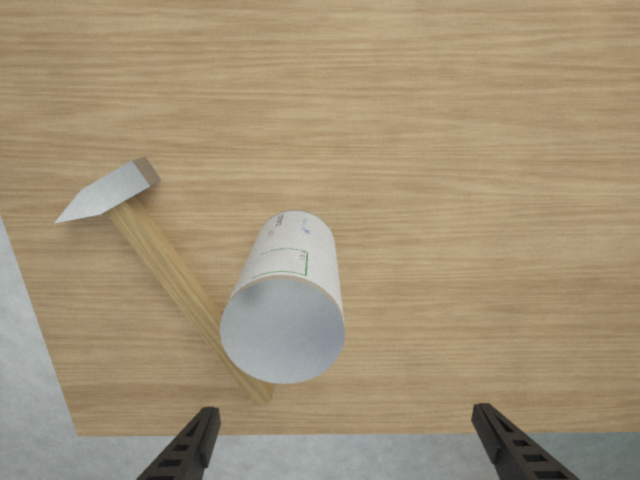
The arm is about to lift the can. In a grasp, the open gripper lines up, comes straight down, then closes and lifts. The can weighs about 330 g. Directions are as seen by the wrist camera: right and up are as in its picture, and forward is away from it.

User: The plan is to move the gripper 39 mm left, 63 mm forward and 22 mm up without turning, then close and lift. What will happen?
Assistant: It's held firmly, and lifts cleanly.

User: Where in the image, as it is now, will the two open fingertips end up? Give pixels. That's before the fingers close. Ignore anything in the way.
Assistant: [184, 325] and [360, 323]

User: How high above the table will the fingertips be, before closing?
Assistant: 101 mm
